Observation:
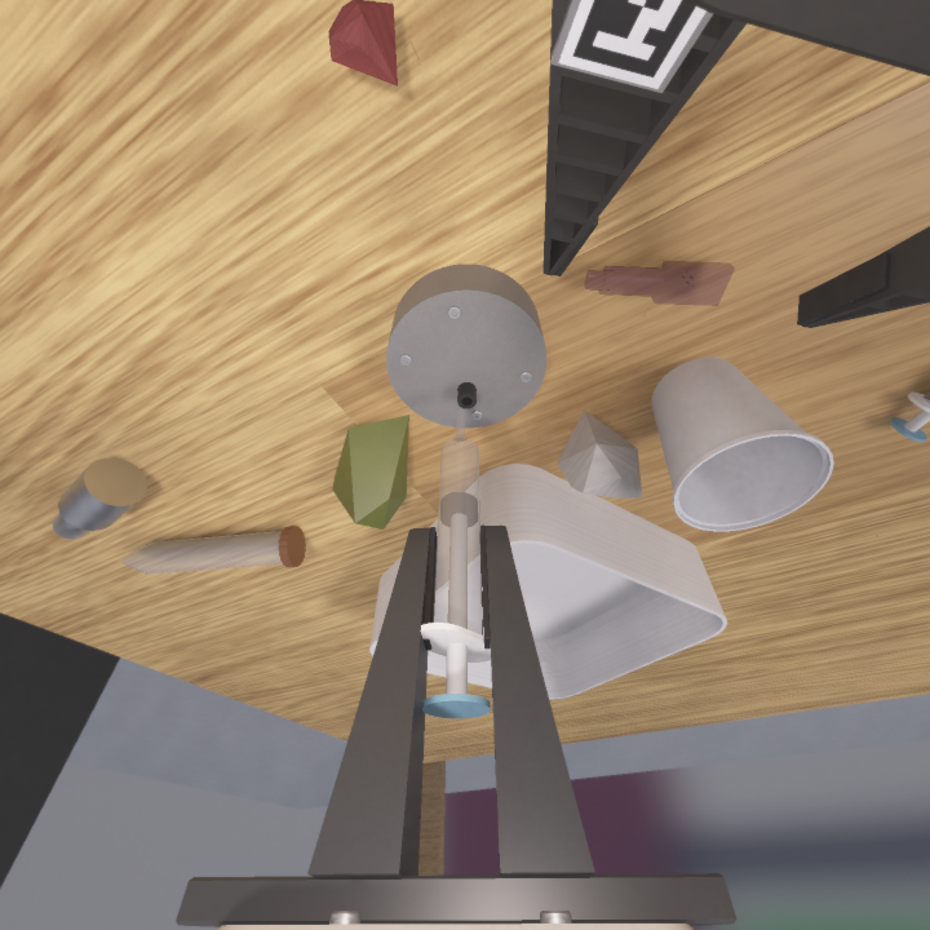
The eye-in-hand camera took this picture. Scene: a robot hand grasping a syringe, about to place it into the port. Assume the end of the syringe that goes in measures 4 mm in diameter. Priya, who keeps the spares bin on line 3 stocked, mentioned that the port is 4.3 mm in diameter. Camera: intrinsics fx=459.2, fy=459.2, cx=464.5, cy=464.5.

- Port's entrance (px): (467, 401)
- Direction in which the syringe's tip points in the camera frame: [0.00, -0.75, 0.66]
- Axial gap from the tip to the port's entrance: 7.3 mm
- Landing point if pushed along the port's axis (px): (460, 400)
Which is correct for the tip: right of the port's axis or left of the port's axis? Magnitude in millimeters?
2.5 mm left
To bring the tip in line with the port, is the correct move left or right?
Right
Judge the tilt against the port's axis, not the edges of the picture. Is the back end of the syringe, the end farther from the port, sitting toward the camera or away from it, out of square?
Away from it
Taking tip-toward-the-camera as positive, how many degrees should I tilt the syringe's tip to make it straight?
-3.2 degrees
